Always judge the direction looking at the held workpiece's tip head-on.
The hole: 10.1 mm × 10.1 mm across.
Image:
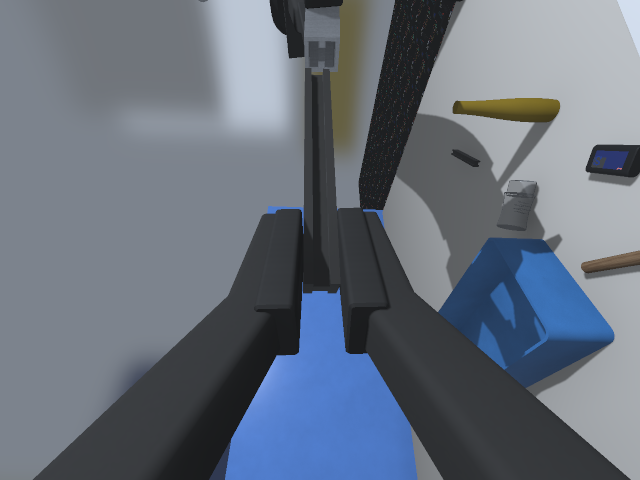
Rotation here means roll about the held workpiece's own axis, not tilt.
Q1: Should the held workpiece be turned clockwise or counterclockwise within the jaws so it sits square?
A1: Clockwise
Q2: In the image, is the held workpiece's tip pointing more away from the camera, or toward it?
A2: Away
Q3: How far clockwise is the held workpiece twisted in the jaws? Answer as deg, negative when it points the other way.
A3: -4
